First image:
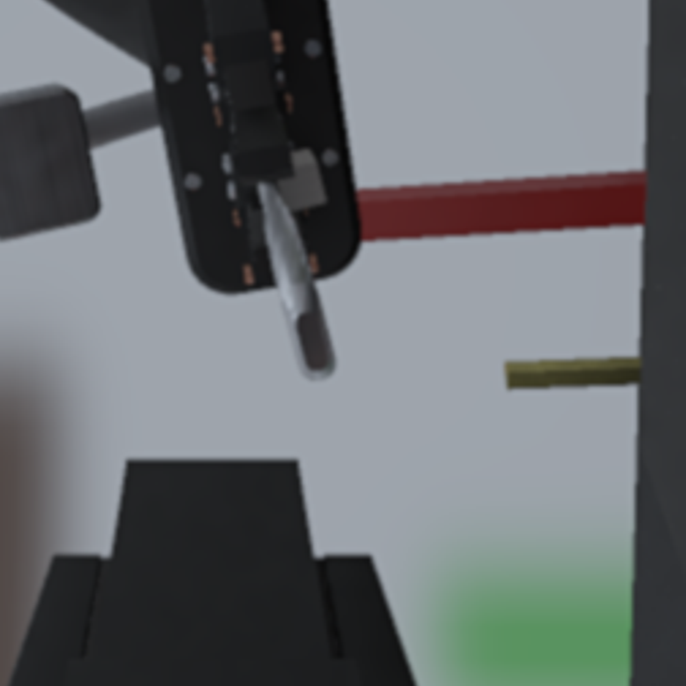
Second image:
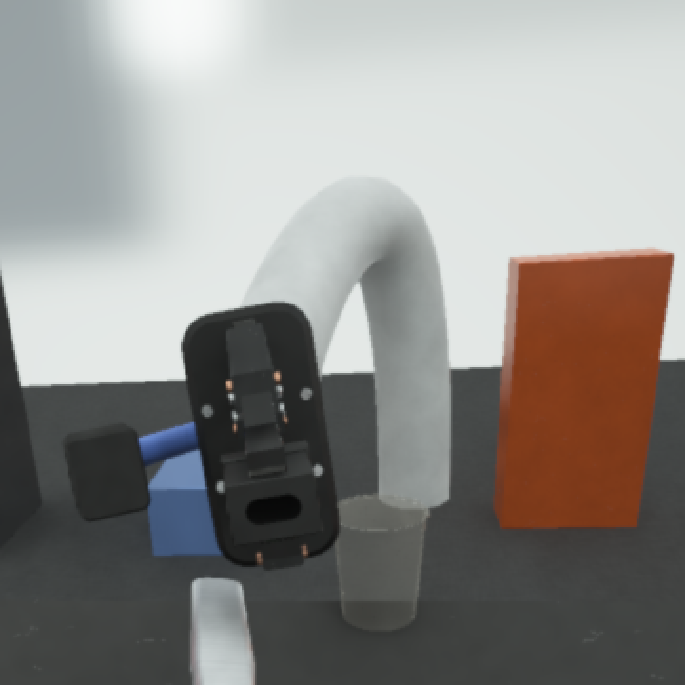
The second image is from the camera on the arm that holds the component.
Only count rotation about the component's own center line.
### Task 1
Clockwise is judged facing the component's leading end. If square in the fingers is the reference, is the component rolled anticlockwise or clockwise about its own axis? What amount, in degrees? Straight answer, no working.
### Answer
Anticlockwise, 5°
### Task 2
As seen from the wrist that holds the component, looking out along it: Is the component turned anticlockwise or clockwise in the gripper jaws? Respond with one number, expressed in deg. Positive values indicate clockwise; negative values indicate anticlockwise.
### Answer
5
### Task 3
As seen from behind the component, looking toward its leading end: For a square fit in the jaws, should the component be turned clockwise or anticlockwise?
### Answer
Anticlockwise
